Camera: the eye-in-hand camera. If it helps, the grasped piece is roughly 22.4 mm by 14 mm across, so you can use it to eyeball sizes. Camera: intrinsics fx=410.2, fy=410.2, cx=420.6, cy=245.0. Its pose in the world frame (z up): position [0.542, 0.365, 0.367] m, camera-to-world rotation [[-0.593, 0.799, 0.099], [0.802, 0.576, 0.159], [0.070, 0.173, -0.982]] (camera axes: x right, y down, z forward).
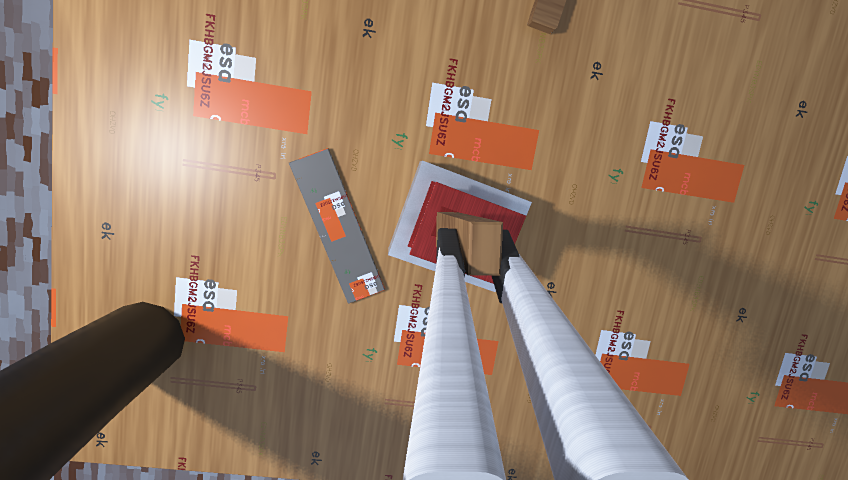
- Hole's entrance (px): (445, 223)
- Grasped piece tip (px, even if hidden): (446, 229)
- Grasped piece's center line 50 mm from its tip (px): (461, 236)
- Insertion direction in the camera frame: [-0.07, -0.17, 0.98]
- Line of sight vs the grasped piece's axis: 10°
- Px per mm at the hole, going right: 1.3
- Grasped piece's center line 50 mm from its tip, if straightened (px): (458, 241)
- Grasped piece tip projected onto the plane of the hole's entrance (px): (440, 222)
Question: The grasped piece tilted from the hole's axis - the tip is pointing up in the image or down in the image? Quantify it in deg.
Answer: Down, 3°
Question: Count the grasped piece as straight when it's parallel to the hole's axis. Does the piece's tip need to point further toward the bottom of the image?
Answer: No
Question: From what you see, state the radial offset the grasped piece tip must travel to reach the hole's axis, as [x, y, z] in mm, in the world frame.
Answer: [-1.4, 3.9, 0.0]
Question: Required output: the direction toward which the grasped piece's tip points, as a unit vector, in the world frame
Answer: [0.06, 0.01, -1.00]
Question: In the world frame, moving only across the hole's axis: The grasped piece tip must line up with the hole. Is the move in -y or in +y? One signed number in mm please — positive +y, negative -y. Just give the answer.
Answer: 3.9
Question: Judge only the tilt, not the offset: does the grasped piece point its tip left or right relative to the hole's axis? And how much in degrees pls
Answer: Left, 1°
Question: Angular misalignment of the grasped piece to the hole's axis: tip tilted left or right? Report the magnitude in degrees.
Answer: Left, 1°
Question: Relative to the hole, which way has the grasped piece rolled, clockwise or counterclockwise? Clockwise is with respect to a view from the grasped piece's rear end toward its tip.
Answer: Counterclockwise
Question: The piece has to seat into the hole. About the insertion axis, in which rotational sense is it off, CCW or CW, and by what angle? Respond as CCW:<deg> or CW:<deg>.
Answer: CCW:19
